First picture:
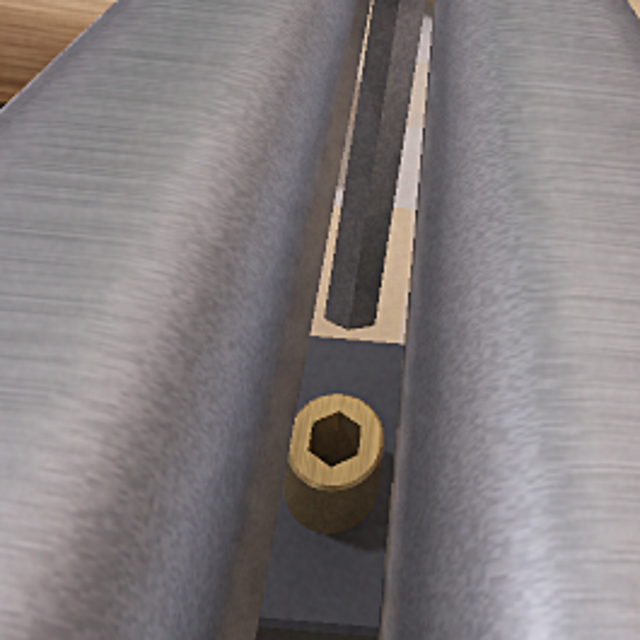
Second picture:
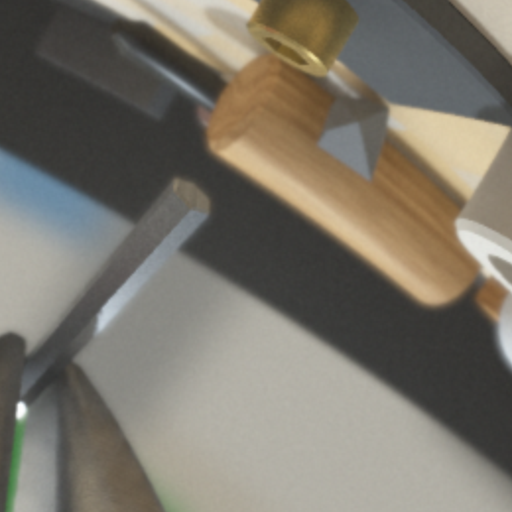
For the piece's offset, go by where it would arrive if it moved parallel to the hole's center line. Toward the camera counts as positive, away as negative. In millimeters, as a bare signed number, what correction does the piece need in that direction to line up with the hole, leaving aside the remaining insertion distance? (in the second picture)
-0.7
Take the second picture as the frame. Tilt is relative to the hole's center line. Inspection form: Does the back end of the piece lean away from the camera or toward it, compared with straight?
The back end leans 22° away from the camera.
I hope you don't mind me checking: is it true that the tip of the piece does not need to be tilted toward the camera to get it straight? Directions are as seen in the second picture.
Yes
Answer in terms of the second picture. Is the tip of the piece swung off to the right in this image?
Yes.
